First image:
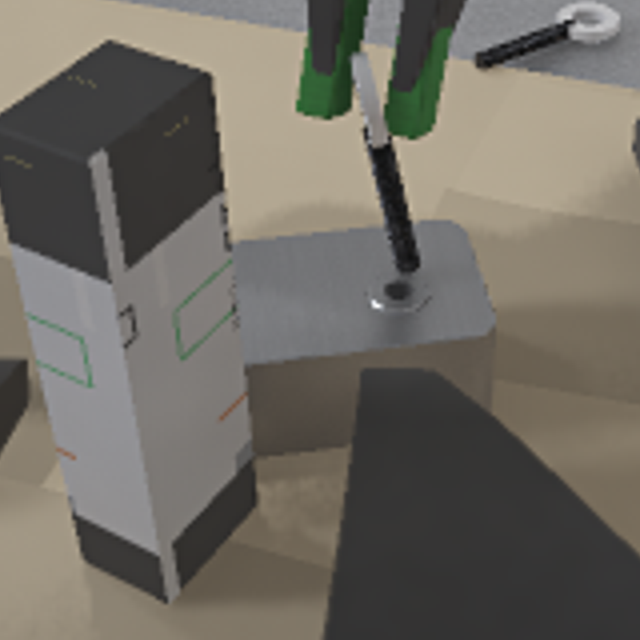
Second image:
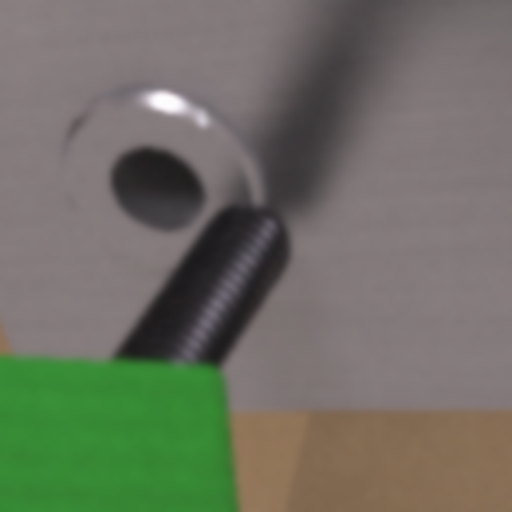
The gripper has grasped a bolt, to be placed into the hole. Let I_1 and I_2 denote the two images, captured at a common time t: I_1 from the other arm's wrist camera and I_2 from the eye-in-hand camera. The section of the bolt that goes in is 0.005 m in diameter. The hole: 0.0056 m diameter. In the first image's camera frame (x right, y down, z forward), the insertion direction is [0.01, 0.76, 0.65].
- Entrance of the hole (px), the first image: (398, 290)
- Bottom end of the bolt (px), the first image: (408, 266)
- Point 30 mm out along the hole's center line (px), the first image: (396, 155)
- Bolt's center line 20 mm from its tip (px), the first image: (387, 178)
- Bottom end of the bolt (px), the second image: (248, 242)
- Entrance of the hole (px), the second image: (157, 189)
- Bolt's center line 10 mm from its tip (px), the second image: (190, 327)
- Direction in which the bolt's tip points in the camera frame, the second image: [0.39, -0.55, 0.73]
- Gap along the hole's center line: 1 mm
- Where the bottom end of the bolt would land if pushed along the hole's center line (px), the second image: (256, 228)
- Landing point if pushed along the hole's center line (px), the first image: (408, 271)
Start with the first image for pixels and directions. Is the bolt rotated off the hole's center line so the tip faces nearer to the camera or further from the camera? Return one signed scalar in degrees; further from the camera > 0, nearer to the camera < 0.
-2.7
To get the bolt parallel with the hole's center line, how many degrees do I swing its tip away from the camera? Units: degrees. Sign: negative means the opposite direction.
2.7
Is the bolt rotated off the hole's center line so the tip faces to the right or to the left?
Right
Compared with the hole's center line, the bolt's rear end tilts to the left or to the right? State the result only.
Left
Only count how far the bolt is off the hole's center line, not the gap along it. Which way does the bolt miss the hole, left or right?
right
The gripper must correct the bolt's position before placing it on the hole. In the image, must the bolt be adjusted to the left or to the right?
To the left
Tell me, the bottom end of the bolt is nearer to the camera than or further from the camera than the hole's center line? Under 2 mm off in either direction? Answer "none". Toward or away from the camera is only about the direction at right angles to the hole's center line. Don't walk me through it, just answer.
Further
